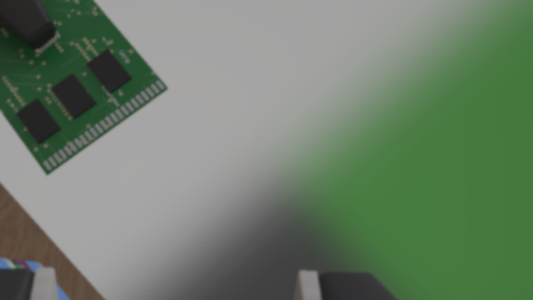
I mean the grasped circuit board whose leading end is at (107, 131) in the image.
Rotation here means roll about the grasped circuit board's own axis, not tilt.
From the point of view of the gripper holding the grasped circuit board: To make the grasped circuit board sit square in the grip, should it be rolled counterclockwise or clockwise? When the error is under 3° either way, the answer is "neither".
clockwise
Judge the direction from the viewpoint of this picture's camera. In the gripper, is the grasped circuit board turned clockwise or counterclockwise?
clockwise
